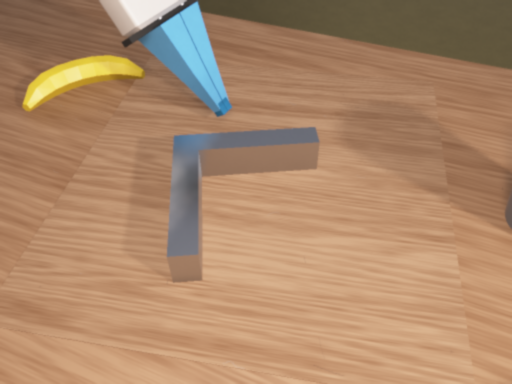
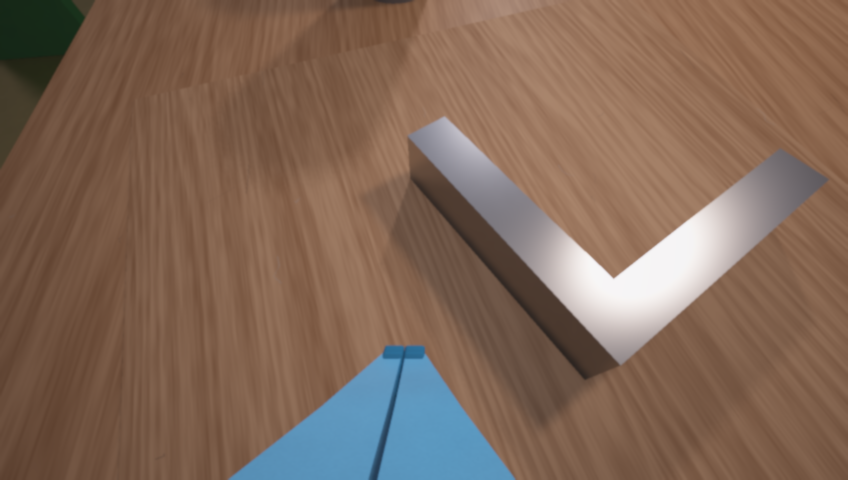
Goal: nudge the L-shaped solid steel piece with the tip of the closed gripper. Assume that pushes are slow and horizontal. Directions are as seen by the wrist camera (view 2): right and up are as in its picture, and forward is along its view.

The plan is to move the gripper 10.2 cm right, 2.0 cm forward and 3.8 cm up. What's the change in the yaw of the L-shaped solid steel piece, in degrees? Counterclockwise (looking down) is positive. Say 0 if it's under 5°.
17
